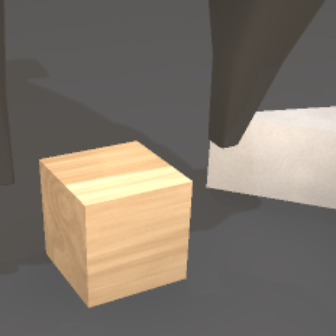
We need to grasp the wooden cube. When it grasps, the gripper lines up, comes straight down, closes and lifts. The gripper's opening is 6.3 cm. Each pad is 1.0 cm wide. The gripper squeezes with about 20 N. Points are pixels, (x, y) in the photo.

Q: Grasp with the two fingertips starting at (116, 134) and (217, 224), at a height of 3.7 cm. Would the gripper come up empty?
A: Yes.
